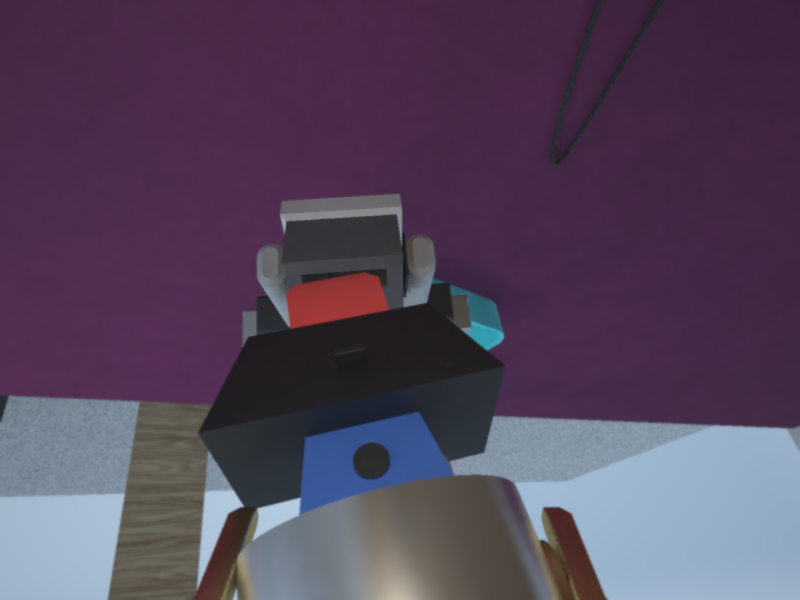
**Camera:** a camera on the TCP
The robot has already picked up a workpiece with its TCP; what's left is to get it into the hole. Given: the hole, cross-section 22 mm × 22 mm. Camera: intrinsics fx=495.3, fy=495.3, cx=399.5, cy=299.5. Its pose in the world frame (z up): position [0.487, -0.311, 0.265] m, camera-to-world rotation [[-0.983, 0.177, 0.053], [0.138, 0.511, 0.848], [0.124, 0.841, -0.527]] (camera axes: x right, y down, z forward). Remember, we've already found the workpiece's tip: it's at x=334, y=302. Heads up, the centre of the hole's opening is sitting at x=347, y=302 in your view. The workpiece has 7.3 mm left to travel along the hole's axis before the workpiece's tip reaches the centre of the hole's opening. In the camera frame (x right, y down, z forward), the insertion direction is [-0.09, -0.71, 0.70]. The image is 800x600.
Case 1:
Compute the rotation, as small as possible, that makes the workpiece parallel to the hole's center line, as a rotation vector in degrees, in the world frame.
[2, 8, 2]
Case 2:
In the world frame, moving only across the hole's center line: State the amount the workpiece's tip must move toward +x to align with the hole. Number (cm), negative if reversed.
-0.2
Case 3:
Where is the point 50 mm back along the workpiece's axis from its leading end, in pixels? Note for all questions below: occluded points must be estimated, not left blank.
x=376, y=492
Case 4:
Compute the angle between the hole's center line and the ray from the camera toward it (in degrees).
46°
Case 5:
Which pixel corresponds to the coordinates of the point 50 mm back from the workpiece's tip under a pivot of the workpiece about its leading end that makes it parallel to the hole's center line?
x=334, y=497
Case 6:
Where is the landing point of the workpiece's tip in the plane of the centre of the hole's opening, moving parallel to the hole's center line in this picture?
x=334, y=282
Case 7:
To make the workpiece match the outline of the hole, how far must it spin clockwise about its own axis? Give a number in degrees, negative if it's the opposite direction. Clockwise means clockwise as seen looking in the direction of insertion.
0
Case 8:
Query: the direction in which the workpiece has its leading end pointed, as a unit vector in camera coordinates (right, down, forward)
[-0.24, -0.71, 0.67]
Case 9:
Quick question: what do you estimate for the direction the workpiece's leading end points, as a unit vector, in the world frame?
[0.15, 0.17, -0.97]
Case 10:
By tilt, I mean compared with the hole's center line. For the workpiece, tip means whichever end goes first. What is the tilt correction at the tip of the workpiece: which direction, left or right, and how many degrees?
Right, 9°
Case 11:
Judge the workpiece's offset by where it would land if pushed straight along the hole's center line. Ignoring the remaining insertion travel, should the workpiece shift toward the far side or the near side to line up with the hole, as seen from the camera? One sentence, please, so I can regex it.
It should shift toward the far side.
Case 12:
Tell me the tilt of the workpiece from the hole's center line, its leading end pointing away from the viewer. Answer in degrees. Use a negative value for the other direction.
0
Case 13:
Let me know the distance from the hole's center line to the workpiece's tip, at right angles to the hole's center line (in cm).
0.8 cm
